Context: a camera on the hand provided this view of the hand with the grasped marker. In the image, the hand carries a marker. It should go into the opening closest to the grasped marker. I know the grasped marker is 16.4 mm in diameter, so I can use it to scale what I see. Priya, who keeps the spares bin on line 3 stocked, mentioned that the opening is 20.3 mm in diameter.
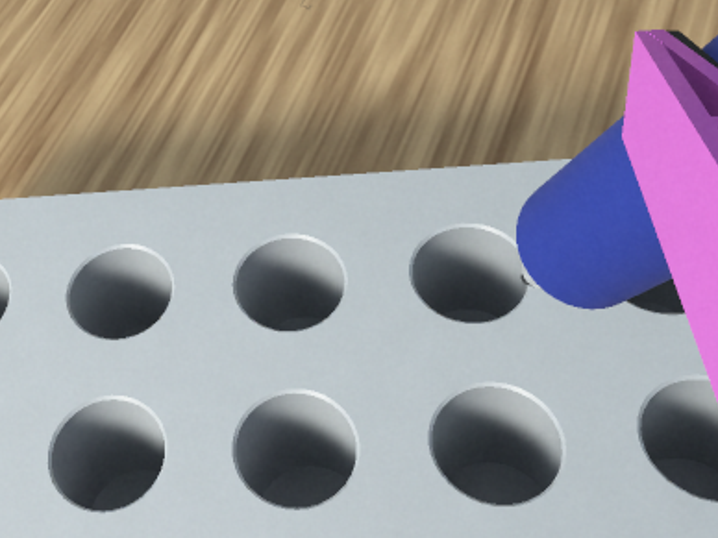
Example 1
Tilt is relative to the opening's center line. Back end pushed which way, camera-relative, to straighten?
Away from the camera.

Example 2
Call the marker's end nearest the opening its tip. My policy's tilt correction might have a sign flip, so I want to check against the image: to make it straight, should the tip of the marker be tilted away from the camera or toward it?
The tip should be tilted toward the camera.

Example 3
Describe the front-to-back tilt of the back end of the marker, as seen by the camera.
Leaning toward the camera

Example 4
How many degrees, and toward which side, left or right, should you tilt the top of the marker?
15.9 degrees, left

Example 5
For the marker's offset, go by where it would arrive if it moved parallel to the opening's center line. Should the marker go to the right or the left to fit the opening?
It should go to the left.

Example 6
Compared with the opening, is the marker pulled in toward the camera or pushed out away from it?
Pushed out
